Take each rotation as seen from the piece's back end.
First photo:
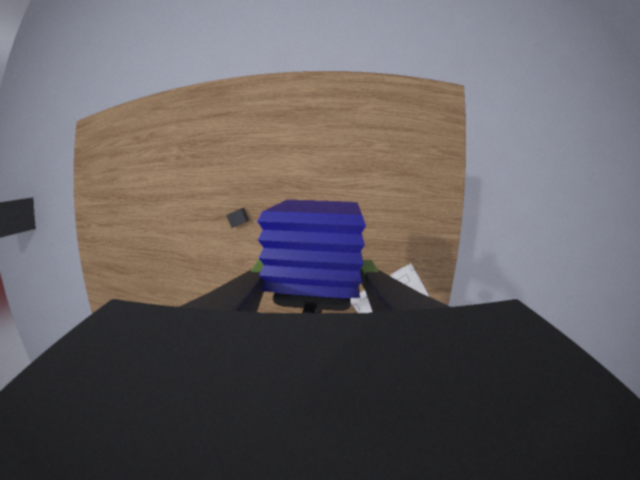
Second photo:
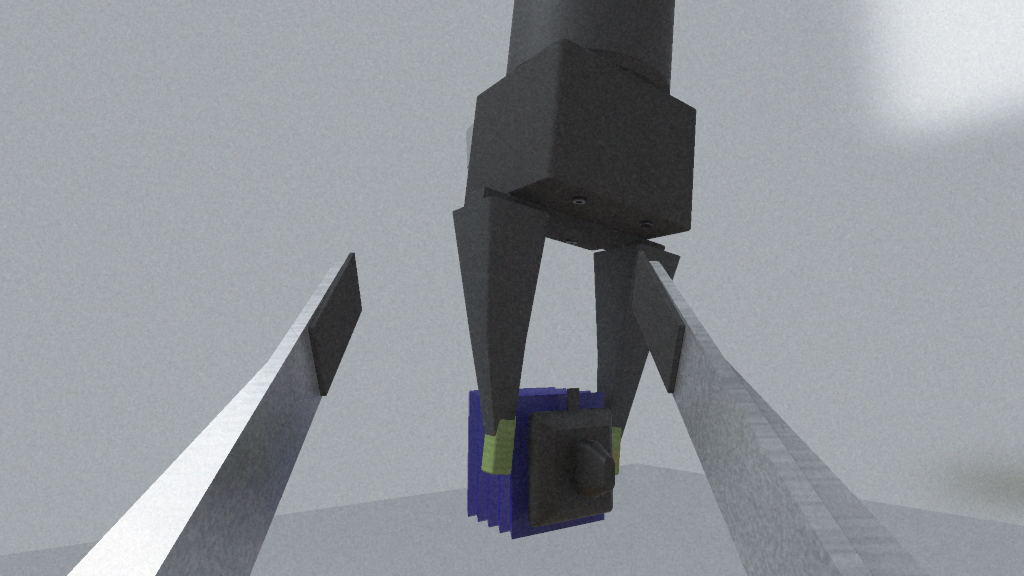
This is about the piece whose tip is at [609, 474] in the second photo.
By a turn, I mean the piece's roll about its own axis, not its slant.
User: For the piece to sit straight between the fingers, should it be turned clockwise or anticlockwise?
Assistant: Anticlockwise
